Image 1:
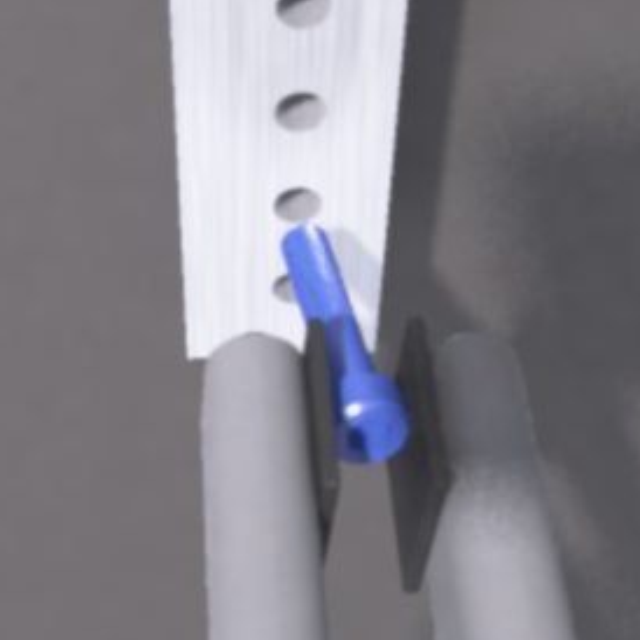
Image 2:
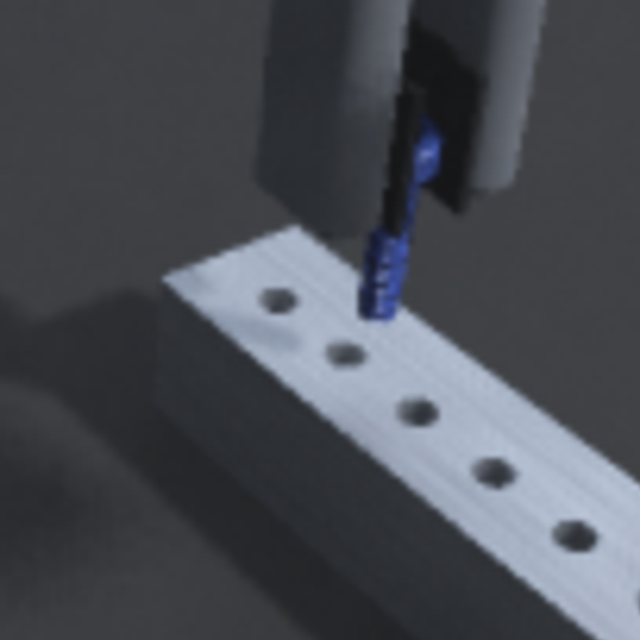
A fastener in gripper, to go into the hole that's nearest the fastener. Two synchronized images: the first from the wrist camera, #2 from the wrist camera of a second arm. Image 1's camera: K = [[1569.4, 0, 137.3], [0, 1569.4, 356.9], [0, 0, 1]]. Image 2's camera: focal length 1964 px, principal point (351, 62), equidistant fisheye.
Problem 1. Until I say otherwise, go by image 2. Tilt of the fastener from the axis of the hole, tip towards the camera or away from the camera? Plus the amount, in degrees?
Away, 11°
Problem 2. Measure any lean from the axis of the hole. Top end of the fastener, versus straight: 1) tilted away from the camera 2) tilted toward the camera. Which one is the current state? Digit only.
2
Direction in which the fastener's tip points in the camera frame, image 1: [-0.12, -0.65, 0.75]
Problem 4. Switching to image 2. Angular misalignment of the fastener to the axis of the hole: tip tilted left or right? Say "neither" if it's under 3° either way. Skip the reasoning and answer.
neither
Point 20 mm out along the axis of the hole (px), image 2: (367, 184)
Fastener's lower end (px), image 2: (376, 310)
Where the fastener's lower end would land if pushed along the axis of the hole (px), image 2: (367, 371)
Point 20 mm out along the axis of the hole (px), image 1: (315, 386)
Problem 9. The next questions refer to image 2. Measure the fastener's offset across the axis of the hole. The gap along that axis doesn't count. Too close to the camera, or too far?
Too close.
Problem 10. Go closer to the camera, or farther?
Farther.
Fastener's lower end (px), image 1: (303, 241)
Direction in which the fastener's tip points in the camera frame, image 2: [-0.11, 0.75, 0.65]
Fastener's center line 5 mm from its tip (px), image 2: (382, 274)
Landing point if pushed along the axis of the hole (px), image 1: (297, 178)
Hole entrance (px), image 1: (297, 205)
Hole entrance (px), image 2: (345, 354)
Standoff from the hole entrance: 7.5 mm
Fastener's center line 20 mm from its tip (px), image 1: (359, 406)
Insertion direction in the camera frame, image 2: [-0.11, 0.87, 0.49]
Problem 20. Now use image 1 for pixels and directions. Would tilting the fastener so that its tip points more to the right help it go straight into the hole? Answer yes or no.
yes
